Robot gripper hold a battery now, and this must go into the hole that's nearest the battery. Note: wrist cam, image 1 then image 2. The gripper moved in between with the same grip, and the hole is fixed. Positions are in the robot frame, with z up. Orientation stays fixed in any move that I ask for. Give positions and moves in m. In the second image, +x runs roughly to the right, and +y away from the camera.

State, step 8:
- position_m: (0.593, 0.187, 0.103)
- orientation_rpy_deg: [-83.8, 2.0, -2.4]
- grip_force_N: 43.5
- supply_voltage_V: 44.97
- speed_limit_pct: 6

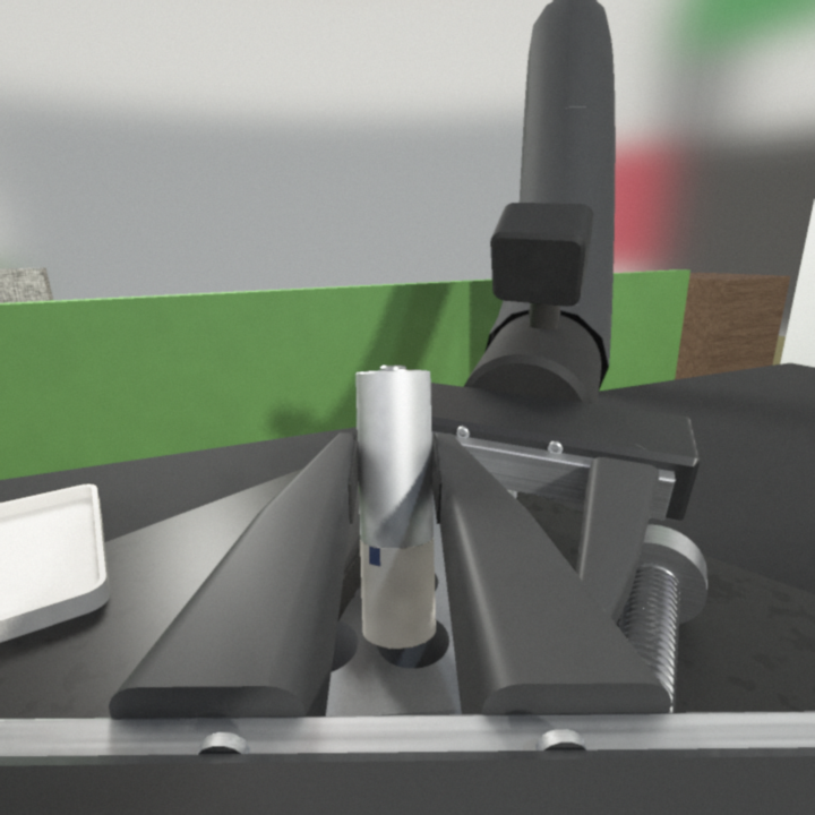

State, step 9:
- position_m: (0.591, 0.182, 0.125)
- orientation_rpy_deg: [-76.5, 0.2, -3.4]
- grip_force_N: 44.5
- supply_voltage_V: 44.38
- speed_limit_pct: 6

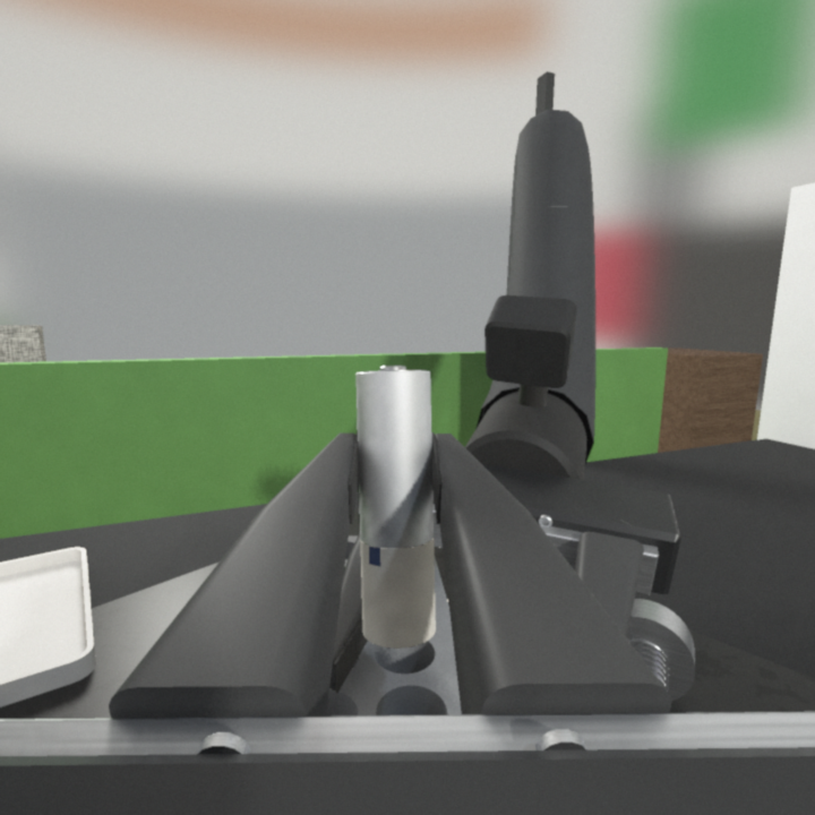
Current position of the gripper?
(0.591, 0.182, 0.125)
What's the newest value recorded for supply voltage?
44.38 V
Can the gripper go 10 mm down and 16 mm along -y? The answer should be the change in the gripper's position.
(0.000, -0.016, -0.010)
